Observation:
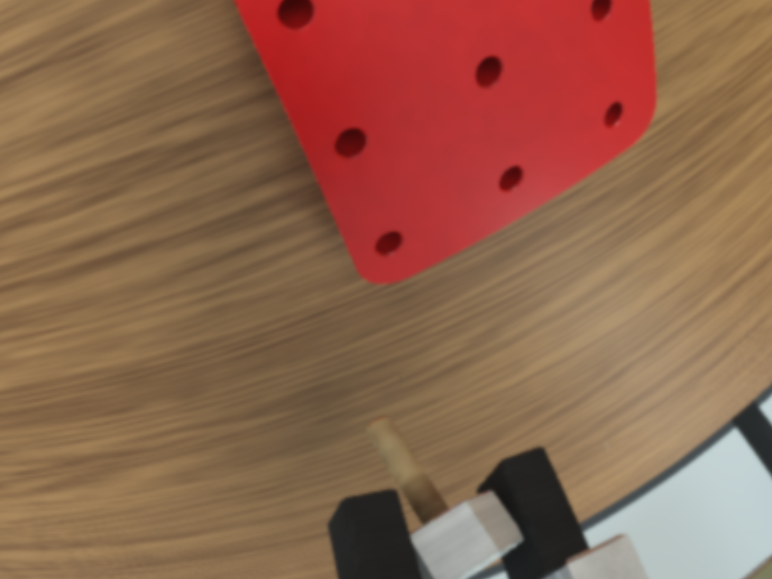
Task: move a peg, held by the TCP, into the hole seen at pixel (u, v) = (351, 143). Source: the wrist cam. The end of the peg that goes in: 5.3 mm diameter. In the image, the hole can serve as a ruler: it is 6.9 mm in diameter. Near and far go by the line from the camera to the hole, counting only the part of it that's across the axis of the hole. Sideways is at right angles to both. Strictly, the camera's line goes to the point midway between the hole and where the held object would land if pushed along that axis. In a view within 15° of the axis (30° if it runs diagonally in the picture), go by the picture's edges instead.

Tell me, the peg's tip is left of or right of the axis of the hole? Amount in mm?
left, 17.6 mm

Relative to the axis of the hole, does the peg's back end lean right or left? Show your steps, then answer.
Tip at (376, 422)
30 mm back along its center line: (454, 546)
If it were straight, that would be at (419, 557)
The difference has a component of 34.7 px right
At about 6.19 px/mm, that's 34.7 / 6.19 = 5.6 mm
Its back end leans asin(5.6 / 30) = 11° that way, so its tip points left
Answer: right

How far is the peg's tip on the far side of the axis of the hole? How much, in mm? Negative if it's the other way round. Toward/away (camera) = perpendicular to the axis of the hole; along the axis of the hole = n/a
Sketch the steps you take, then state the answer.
Tip at (376, 422), hole at (351, 143)
Gap along the axis ≈ 40.9 mm
Pushed straight in, it lands at (328, 285)
Its miss has a component of 117.5 px away from the camera
Scale that way ≈ 3.34 px/mm
Offset = 117.5 / 3.34 = 35.2 mm
Answer: 35.2

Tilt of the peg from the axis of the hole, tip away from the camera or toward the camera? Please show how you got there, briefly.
If it were straight, the peg would be seen about 61° from end-on
It's seen about 70° from end-on
Its back end leans 70 - 61 = 9° away from the camera, so its tip points toward the camera
Answer: toward
